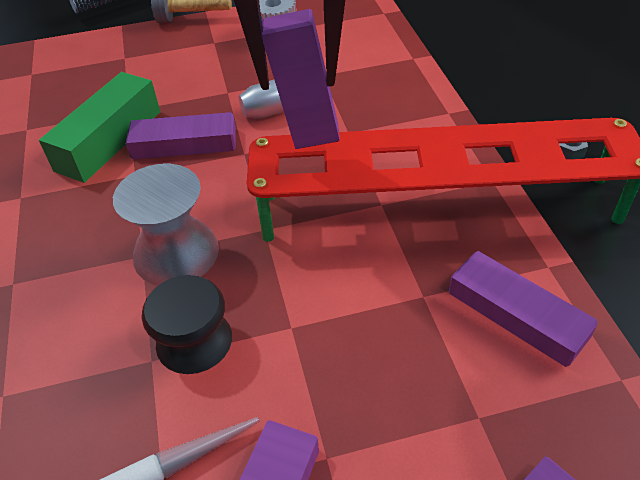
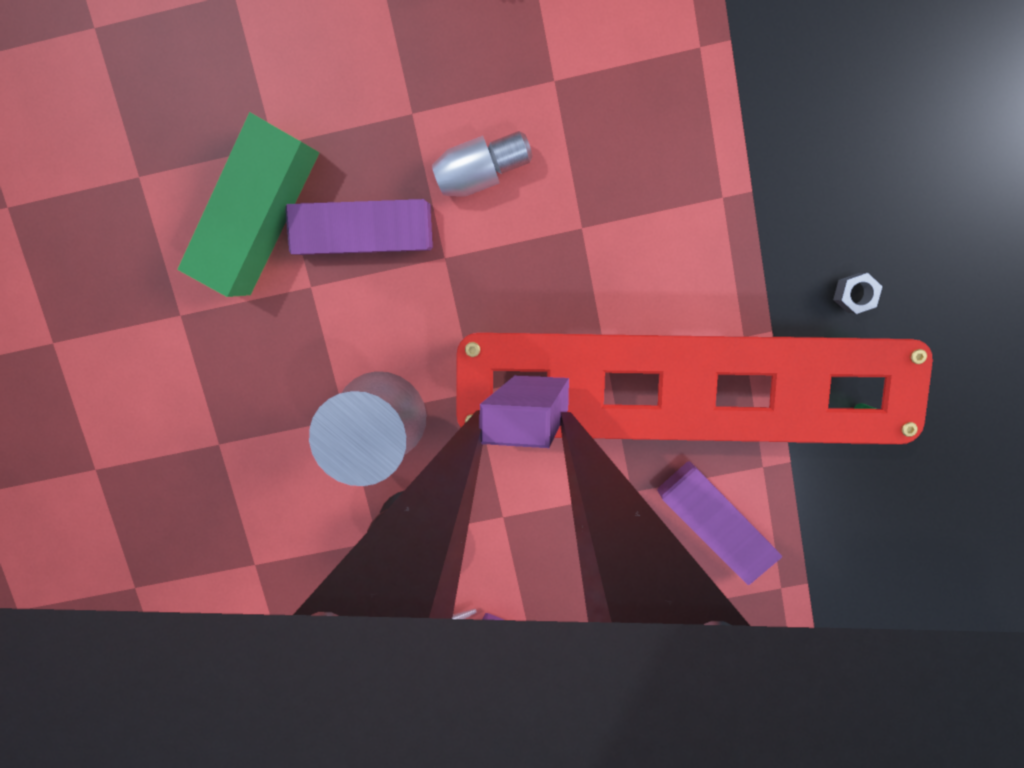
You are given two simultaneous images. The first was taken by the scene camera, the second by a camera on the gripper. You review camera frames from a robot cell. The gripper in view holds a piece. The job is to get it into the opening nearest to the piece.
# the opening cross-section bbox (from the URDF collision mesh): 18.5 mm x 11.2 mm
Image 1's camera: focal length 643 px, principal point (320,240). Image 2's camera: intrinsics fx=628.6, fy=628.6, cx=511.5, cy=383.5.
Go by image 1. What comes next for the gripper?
Swing the piece's tail end 9.1° right, pivoting on its tip. Shift the piece 7 mm left and 1 mm towards the camera. Then slide it straight in.
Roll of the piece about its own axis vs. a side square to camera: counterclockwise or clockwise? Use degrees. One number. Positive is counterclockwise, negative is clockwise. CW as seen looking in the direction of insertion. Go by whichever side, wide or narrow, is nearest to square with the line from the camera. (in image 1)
-7.9
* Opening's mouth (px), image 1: (301,162)
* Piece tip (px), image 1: (317,138)
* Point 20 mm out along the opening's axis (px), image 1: (297,122)
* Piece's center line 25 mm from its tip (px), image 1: (303,85)
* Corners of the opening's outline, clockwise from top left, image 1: (278,154), (323,152), (324,170), (277,173)
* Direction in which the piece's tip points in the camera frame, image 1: [0.20, 0.66, 0.72]
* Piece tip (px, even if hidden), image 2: (541,391)
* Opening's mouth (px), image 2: (520,388)
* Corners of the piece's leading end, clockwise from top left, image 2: (518,378), (566,380), (565,405), (517,403)
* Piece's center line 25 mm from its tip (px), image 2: (529,406)
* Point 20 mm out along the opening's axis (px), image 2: (519,399)
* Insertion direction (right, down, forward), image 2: [0.02, -0.17, 0.98]
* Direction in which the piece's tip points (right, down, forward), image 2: [0.18, -0.16, 0.97]
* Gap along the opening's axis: 11 mm
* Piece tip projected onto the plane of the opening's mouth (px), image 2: (540,385)
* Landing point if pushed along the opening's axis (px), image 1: (318,160)
